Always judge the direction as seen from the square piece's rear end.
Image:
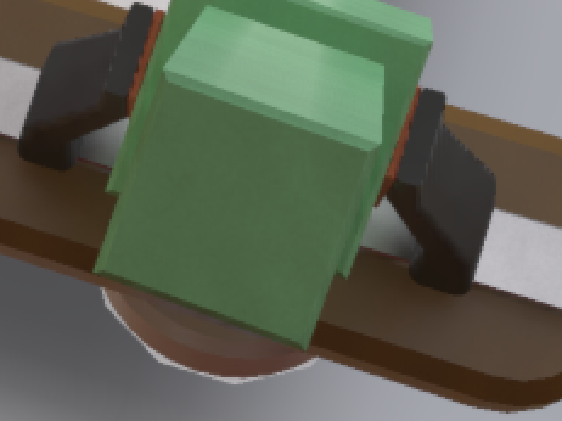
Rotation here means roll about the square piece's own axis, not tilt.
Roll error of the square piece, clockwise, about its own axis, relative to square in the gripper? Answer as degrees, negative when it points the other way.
-3
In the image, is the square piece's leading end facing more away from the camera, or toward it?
toward
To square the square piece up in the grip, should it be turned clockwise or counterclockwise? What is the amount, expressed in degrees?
3° clockwise
